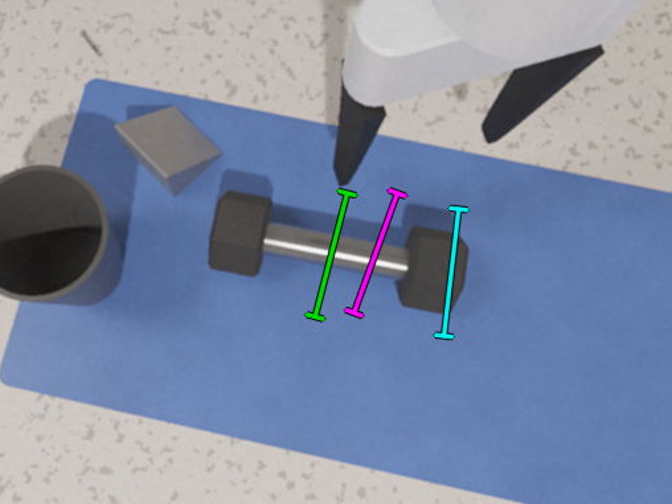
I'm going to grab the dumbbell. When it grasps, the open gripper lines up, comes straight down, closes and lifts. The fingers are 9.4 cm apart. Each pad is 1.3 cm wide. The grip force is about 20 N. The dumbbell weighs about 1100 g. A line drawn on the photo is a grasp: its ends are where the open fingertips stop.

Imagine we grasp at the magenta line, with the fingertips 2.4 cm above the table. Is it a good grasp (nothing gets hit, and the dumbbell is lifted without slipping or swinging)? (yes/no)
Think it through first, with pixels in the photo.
Open fingertips: [354, 312] and [397, 193]
Way in: clear.
The fingers overlap it by 1.4 cm from their tips.
Width at the pads: 2.7 cm
Once gripped, the pads press on it about 10° from head-on.
Weight: about 1100 g
Center of mass: [335, 251], 2.7 cm horizontally from the middle of where it's gripped
That's more twist than the pads can resist.
Answer: no
